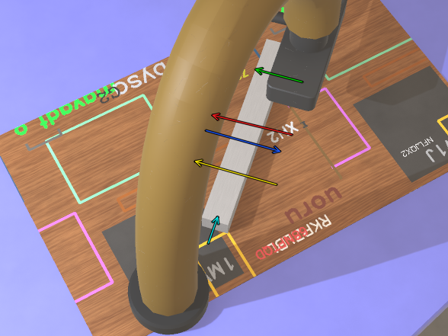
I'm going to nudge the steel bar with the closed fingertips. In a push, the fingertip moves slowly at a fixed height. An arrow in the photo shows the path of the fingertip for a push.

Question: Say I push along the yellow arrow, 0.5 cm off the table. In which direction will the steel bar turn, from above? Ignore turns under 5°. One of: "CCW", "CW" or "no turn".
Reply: CW
